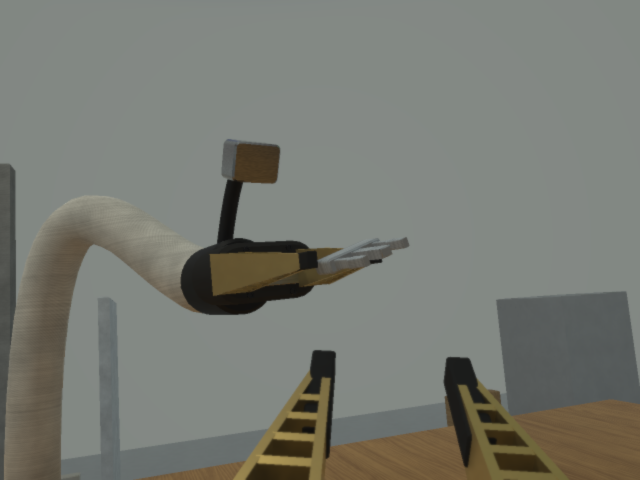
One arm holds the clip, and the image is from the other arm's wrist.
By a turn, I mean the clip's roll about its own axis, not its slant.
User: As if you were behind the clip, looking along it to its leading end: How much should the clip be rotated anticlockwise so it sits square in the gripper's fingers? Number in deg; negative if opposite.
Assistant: 17
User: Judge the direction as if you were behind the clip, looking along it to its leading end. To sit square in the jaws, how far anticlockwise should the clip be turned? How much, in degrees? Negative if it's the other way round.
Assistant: 17
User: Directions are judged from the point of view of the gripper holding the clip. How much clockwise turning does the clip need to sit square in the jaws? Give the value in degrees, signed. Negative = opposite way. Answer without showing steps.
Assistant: -17
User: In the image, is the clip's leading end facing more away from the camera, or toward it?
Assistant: Toward
